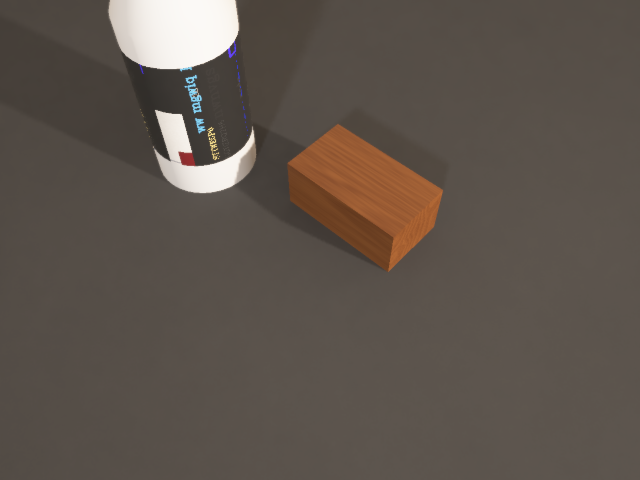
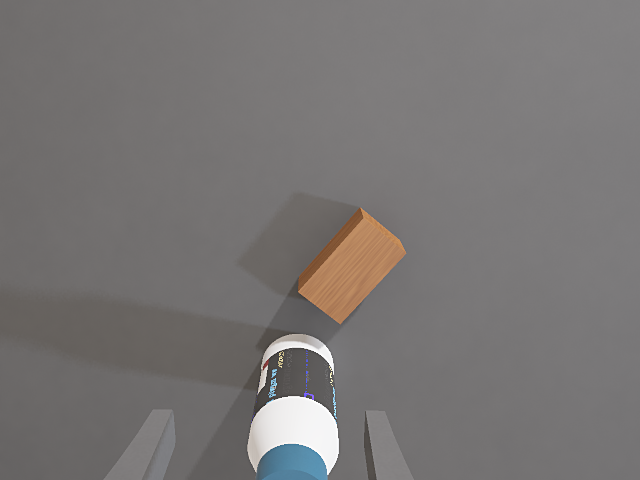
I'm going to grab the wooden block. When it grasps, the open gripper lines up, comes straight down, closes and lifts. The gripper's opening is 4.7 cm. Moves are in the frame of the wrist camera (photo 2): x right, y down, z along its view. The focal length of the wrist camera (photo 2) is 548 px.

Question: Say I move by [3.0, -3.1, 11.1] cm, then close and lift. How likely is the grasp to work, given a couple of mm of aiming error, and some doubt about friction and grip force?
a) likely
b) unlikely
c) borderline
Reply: b

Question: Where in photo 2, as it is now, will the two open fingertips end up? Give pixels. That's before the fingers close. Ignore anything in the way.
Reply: [306, 273] and [410, 274]

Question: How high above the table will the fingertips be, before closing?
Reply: 3.1 cm

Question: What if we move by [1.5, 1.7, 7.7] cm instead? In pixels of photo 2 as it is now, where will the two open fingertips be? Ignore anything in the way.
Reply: [266, 400] and [387, 401]

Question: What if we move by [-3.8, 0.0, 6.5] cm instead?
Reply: [118, 365] and [246, 365]

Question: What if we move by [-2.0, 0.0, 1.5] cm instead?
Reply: [115, 407] and [287, 408]

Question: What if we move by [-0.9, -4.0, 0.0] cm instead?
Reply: [136, 264] and [326, 266]

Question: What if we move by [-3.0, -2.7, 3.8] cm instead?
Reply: [110, 299] and [259, 300]

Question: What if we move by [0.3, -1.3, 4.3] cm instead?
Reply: [218, 340] and [362, 341]

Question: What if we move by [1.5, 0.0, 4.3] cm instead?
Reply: [255, 380] and [399, 381]

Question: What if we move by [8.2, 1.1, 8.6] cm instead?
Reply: [433, 380] and [549, 381]
